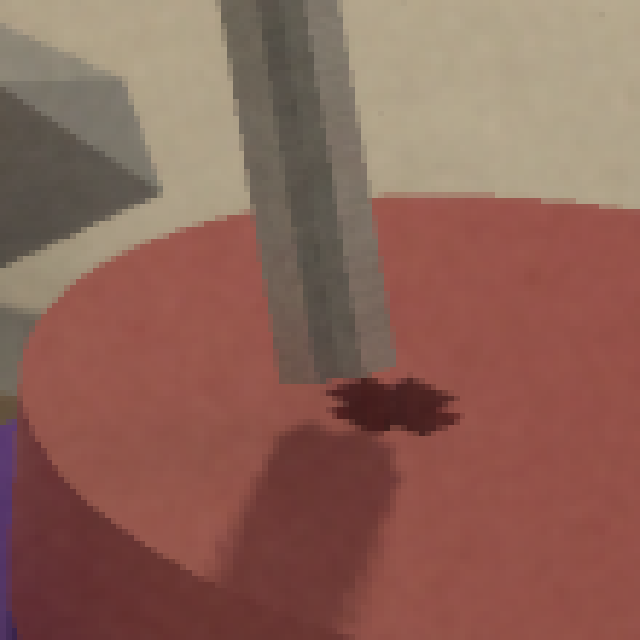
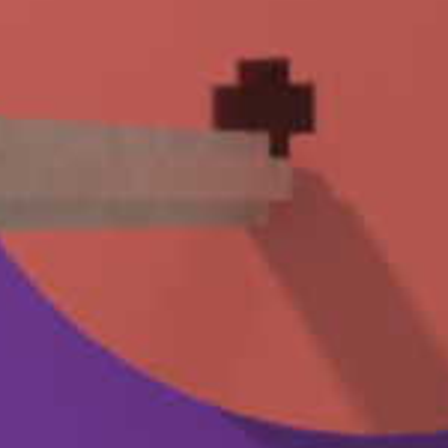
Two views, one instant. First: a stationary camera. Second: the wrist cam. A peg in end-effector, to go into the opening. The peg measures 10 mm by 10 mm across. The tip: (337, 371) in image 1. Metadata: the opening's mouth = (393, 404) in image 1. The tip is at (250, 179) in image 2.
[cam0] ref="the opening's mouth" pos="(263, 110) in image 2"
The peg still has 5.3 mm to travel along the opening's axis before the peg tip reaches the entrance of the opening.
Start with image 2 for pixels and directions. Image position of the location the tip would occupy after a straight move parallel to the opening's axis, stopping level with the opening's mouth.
(258, 179)
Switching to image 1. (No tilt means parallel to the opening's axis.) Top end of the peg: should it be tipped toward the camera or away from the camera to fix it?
toward
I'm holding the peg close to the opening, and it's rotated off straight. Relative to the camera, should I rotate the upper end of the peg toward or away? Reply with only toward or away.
toward
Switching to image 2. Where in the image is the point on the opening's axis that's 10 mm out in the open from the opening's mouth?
(247, 107)
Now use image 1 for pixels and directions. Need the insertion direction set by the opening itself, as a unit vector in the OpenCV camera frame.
[-0.11, 0.94, 0.32]
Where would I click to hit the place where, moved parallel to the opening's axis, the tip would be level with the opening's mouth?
(332, 426)
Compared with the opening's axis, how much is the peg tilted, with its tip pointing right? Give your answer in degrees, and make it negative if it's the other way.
14.8
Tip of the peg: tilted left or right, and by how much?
Right by 14.8°
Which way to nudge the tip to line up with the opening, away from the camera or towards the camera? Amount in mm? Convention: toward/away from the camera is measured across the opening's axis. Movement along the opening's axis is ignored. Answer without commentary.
away, 6 mm
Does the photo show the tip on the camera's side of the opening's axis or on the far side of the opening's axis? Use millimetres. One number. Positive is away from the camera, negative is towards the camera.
-6
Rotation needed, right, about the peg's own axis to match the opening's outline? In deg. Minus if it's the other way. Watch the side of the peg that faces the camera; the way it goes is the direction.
0.8
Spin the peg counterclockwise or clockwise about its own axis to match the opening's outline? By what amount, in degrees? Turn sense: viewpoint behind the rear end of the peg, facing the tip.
counterclockwise, 0.8°
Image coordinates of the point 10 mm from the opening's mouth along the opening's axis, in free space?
(404, 301)
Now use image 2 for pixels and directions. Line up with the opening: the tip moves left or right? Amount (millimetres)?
0 mm
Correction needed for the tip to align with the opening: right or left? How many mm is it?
0 mm
